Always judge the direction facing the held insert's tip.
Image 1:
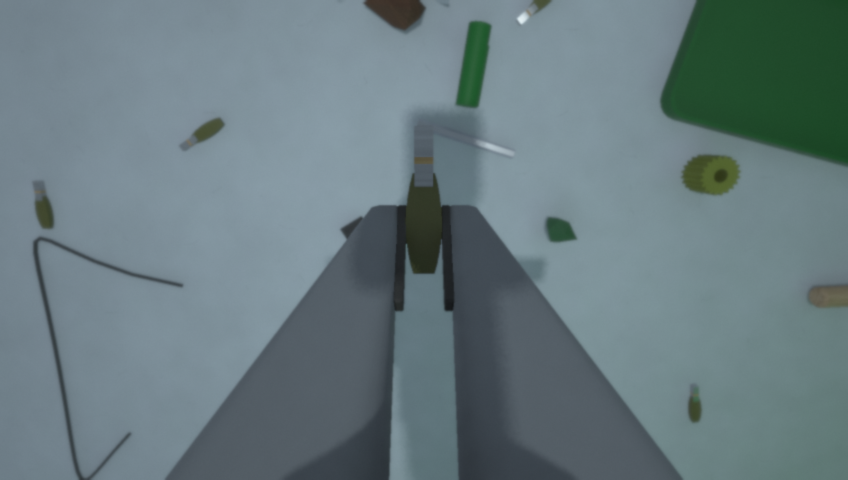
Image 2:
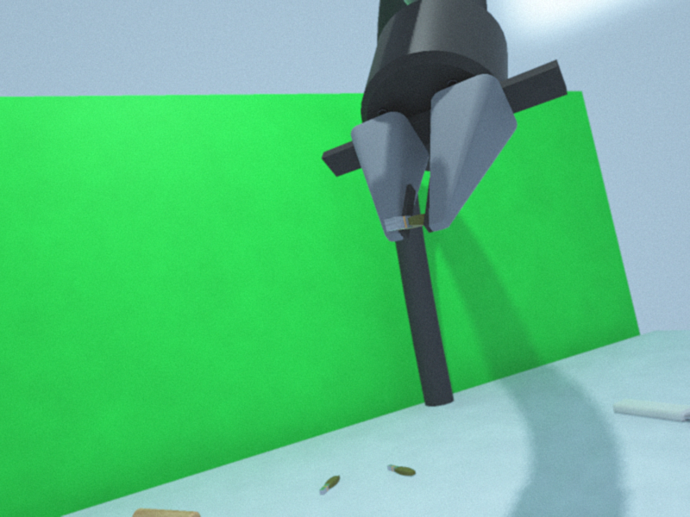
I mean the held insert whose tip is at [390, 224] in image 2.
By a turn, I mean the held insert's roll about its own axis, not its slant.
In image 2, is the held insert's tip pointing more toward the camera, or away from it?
toward
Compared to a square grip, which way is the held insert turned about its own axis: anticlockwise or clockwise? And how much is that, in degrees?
1.4° clockwise
